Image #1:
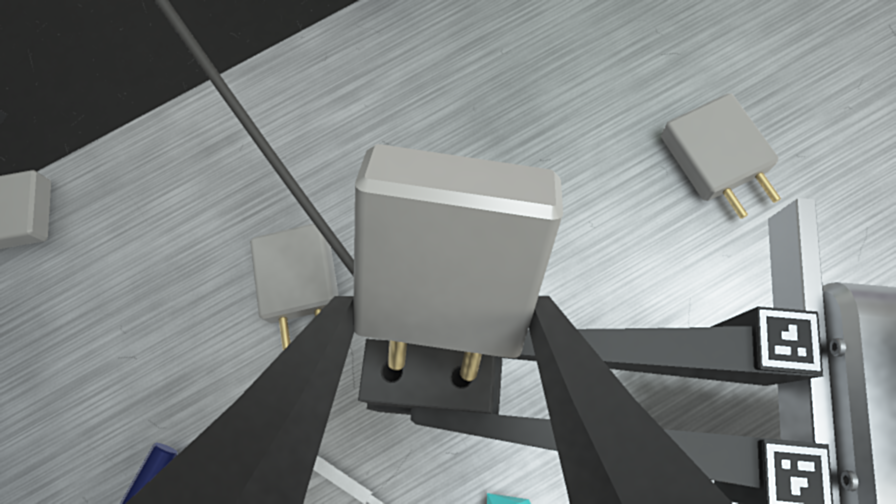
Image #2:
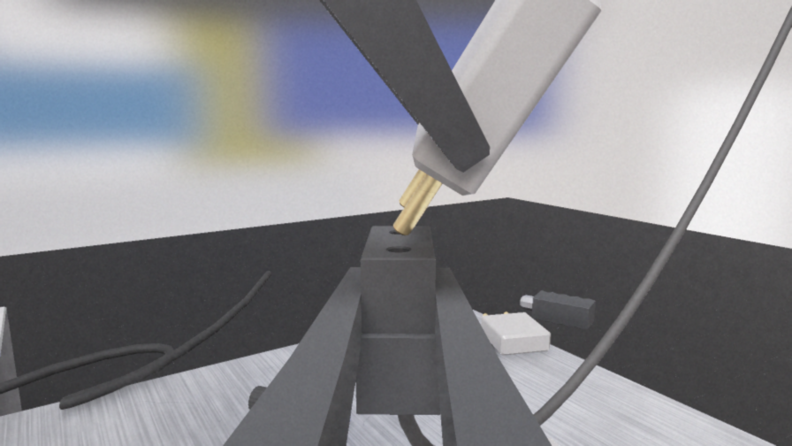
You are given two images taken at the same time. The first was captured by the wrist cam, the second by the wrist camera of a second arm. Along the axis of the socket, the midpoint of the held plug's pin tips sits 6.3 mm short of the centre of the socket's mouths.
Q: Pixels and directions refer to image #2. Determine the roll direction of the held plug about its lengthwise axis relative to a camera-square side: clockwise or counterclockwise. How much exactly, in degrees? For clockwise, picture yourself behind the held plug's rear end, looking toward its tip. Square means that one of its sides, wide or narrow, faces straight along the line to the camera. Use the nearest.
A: counterclockwise, 7.4 degrees
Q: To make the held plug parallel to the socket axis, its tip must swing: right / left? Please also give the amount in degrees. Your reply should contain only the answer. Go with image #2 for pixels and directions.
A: right, 31.3 degrees
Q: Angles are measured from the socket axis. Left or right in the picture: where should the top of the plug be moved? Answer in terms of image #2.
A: Left
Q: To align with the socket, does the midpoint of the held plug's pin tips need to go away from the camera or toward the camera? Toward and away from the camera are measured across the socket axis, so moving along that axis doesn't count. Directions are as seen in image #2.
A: away
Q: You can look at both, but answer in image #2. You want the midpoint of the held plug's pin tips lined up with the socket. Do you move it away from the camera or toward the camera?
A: away
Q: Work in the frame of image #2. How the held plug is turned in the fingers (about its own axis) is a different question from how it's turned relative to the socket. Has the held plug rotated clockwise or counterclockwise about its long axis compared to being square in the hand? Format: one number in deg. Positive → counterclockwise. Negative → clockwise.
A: -5.2
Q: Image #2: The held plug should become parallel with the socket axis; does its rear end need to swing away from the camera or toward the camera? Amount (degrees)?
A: away, 10.5 degrees
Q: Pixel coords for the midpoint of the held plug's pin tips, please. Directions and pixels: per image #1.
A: [432, 369]
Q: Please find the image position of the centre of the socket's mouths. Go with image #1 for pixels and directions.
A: [426, 374]
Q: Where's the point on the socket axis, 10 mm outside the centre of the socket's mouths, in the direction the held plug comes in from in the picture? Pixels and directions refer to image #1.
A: [421, 370]
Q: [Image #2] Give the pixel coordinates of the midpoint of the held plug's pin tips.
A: [402, 217]
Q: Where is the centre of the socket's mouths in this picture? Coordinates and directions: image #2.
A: [399, 240]
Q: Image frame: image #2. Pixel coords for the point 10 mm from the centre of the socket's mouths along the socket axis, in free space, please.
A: [399, 201]
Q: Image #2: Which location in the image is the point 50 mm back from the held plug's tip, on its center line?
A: [520, 37]
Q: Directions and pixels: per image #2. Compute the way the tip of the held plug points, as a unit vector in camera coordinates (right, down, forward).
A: [-0.51, 0.79, 0.33]
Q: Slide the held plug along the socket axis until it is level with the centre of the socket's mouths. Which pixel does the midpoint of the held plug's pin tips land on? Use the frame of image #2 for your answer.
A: [402, 242]
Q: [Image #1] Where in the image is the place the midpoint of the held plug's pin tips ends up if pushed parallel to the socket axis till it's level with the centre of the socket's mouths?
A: [435, 371]
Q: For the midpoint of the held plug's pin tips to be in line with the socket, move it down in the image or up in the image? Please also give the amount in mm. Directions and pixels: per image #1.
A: down, 1 mm
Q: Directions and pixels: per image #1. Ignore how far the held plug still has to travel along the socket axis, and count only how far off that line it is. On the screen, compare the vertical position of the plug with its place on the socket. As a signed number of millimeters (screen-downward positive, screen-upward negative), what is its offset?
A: -1 mm
